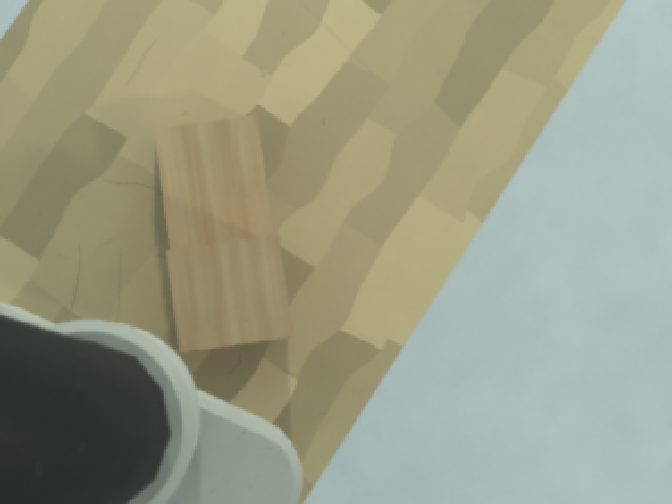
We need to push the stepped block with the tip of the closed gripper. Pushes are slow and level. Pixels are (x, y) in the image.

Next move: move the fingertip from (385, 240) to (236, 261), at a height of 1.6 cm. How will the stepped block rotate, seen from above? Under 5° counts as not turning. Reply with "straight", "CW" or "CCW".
straight
